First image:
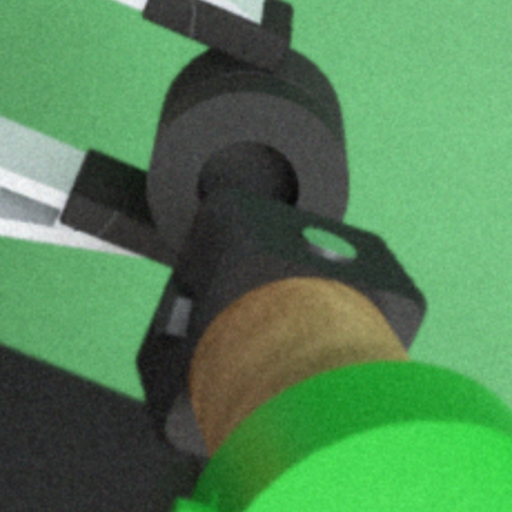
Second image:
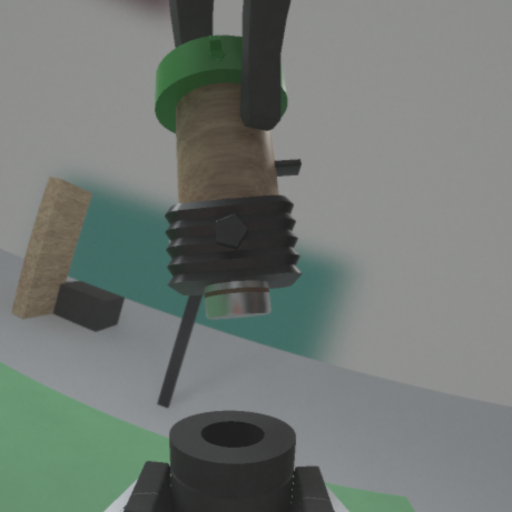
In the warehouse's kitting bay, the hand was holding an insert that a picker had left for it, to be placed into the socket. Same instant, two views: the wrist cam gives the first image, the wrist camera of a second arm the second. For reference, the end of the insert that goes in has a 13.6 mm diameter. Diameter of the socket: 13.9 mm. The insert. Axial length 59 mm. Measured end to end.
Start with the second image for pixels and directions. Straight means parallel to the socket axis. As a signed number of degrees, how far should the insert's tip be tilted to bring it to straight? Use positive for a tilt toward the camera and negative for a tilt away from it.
-11°

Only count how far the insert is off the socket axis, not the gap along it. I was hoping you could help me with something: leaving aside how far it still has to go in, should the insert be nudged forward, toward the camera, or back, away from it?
forward

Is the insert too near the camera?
No

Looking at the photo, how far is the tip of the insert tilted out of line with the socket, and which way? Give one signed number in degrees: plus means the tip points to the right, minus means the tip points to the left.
6°

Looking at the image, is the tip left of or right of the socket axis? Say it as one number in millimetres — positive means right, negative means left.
+1

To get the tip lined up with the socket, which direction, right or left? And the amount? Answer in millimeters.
Left, 1 mm
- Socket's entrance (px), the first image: [248, 189]
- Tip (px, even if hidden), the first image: [251, 285]
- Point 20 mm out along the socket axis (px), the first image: [244, 253]
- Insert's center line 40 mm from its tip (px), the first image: [338, 466]
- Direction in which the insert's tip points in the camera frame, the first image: [-0.22, -0.43, 0.88]
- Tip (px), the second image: [238, 316]
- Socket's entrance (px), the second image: [232, 433]
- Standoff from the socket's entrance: 26 mm
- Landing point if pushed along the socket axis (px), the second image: [236, 431]
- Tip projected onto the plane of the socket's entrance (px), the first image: [255, 197]
